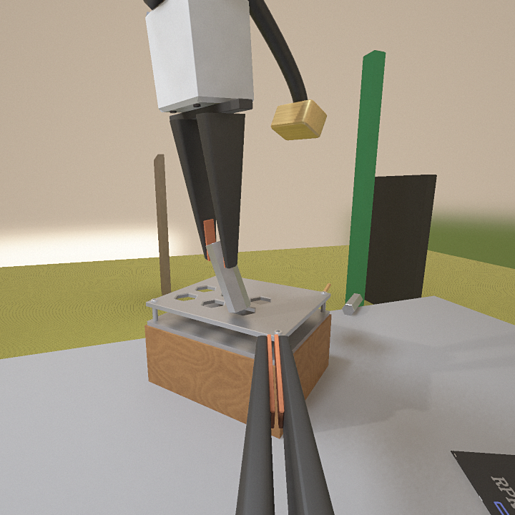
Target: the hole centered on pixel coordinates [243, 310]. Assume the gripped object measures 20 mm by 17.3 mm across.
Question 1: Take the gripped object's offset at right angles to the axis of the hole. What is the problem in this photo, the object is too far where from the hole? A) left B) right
A
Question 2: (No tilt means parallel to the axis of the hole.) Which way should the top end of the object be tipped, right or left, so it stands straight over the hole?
It should be tipped right.
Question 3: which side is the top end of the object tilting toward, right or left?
left
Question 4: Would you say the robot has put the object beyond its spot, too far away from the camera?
No
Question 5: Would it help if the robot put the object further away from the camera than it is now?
Yes
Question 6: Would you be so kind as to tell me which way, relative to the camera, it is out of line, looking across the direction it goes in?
Toward the camera
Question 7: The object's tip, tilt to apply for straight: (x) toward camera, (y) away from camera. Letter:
y
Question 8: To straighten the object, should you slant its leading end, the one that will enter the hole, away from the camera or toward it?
away
